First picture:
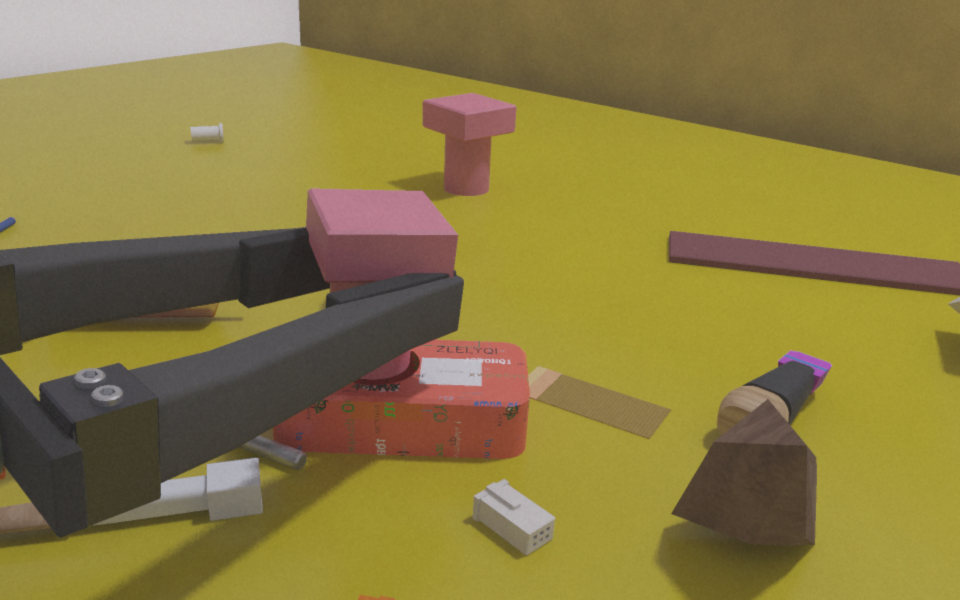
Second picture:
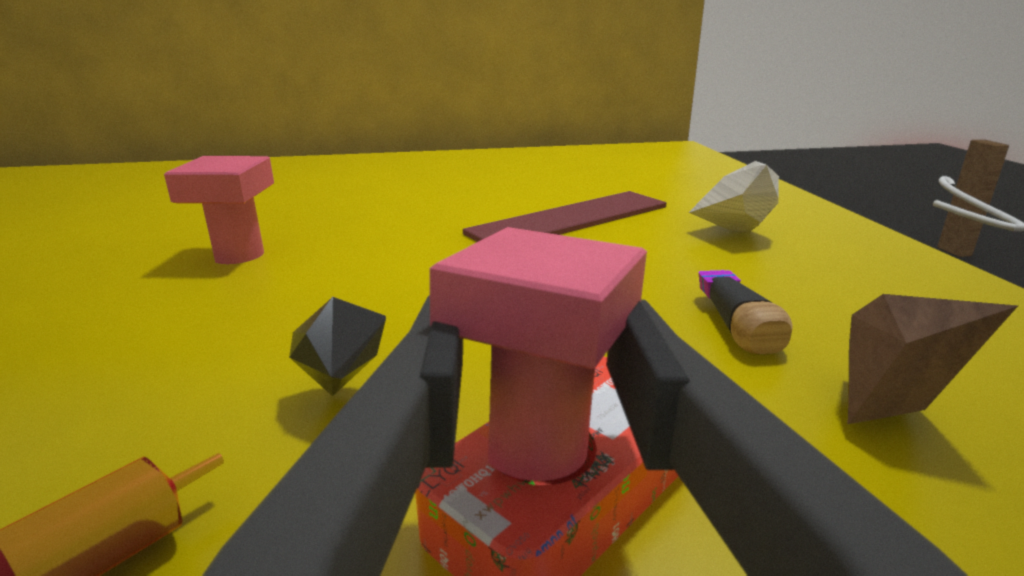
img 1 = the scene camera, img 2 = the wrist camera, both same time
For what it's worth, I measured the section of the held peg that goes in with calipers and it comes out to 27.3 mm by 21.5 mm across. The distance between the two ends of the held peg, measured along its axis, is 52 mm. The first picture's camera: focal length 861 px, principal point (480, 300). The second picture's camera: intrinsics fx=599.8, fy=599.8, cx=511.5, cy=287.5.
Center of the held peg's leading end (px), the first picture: (367, 358)
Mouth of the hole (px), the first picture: (376, 362)
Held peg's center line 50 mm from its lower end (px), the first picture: (380, 214)
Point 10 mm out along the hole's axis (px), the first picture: (375, 335)
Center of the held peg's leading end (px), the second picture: (534, 446)
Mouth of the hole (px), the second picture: (541, 445)
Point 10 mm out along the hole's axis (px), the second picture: (542, 414)
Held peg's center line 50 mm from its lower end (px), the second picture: (545, 262)
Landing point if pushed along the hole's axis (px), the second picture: (534, 450)
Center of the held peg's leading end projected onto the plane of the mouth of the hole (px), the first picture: (367, 361)
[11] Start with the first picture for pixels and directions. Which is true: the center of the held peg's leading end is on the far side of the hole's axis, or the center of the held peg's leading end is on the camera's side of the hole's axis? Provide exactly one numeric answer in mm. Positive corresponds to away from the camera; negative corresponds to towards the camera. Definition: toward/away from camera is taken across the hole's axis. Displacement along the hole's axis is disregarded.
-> 0.5
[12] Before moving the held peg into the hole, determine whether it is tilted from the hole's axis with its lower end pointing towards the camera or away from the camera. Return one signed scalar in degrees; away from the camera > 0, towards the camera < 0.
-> -0.7
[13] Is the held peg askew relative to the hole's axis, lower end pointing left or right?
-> Left
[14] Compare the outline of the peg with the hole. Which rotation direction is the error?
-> Counterclockwise
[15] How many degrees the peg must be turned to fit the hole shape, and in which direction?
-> 18.5° clockwise
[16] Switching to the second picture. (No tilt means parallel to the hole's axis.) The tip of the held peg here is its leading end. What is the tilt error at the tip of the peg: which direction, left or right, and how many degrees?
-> Left, 2.2°
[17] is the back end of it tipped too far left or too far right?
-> right
